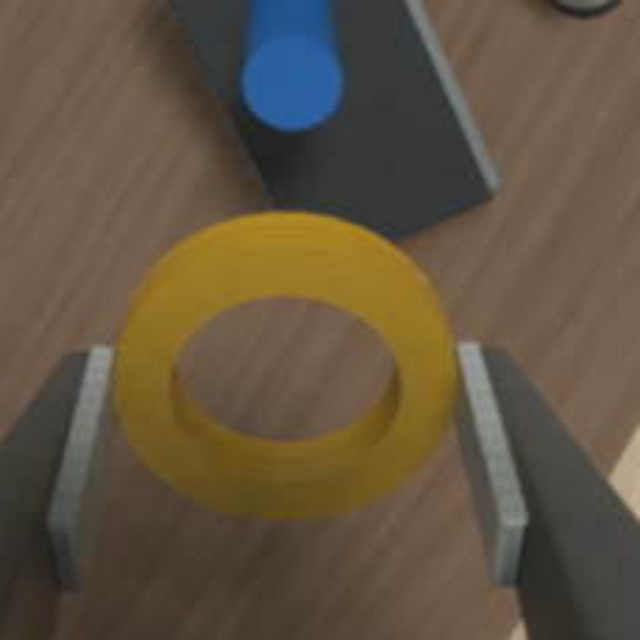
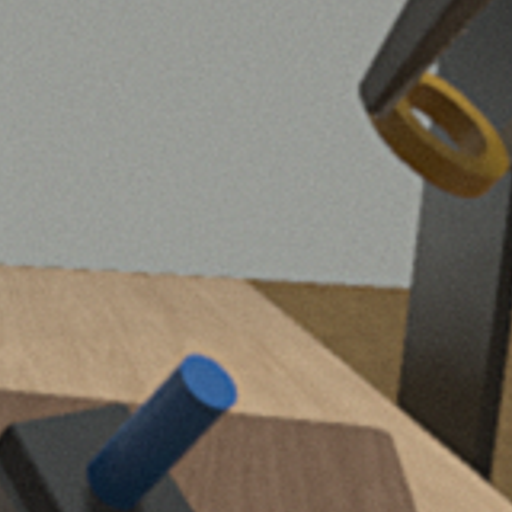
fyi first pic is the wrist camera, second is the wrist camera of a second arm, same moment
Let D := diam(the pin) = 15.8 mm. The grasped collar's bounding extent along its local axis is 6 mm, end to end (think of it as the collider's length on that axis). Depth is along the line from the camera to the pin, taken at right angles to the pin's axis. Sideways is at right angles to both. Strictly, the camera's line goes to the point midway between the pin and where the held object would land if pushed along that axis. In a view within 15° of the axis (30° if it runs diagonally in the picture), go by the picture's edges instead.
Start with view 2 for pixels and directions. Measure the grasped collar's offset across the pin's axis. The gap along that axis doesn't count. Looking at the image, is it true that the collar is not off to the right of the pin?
Yes

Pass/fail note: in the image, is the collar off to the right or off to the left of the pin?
Off to the left

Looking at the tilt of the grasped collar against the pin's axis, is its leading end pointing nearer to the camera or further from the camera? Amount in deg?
0.0°
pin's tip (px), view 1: (292, 83)
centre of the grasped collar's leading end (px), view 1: (285, 356)
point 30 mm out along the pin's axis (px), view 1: (295, 159)
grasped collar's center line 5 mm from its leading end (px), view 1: (285, 386)
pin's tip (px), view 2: (209, 380)
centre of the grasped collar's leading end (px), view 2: (425, 141)
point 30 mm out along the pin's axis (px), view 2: (287, 298)
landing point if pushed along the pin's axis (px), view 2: (203, 378)
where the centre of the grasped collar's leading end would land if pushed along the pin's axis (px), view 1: (281, 81)

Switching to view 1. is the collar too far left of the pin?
yes

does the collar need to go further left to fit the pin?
no
